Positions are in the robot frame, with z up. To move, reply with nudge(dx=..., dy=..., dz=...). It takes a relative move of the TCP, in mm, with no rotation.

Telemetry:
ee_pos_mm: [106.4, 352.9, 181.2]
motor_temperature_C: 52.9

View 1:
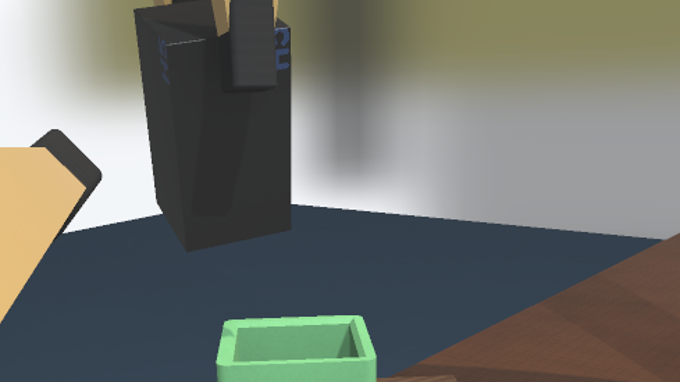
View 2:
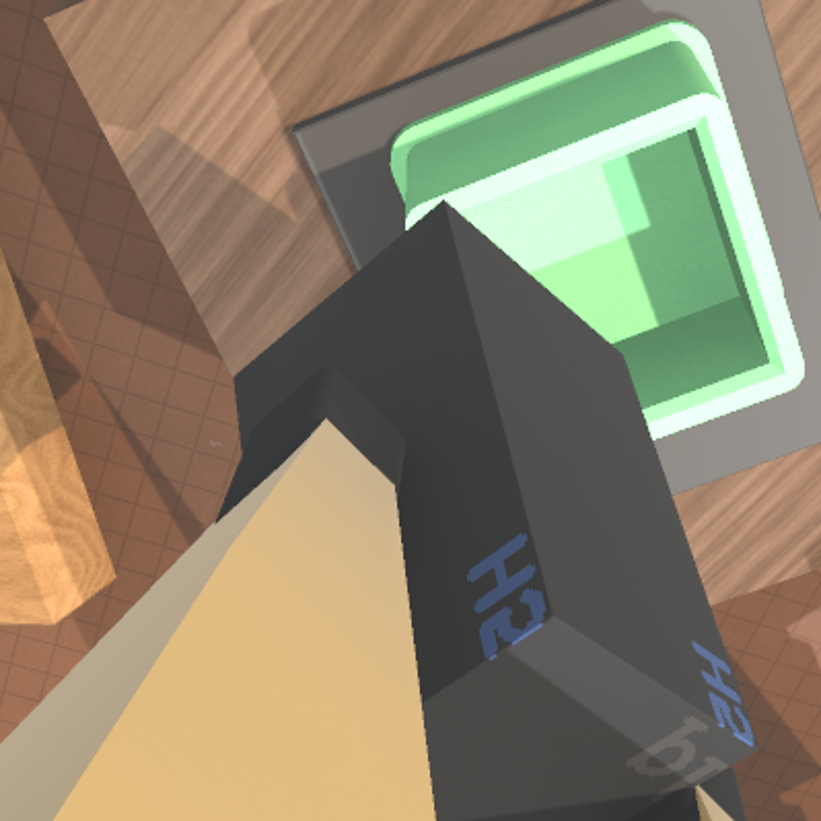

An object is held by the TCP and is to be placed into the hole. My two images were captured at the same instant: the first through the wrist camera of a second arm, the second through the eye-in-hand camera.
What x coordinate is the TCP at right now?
106.4

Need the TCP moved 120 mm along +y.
nudge(dx=0.0, dy=120.0, dz=0.0)
